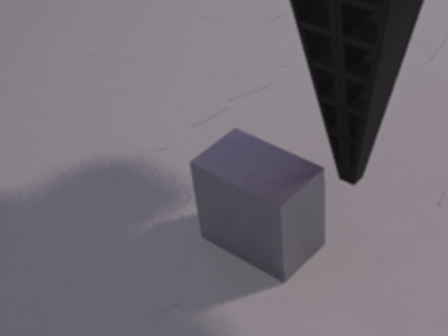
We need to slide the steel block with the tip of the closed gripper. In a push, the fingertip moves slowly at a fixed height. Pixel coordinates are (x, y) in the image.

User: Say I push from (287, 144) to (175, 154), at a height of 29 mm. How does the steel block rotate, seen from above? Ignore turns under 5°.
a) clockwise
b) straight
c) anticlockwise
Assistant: c
